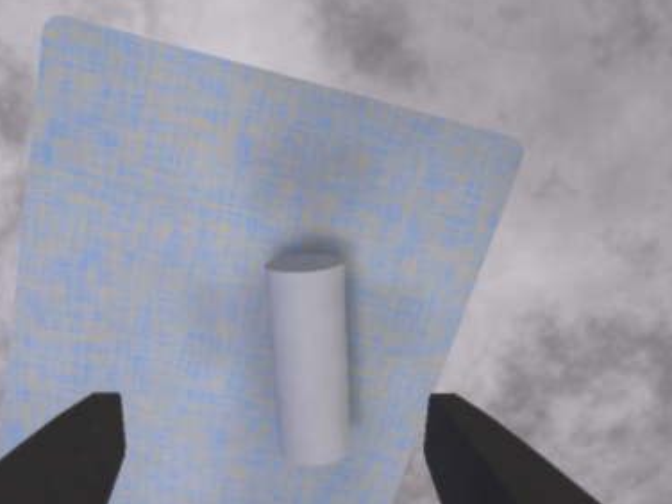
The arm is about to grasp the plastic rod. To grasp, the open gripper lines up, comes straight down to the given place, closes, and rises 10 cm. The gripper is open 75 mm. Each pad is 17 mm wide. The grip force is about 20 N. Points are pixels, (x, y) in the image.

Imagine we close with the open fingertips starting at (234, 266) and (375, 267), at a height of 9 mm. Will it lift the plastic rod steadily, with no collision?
Yes
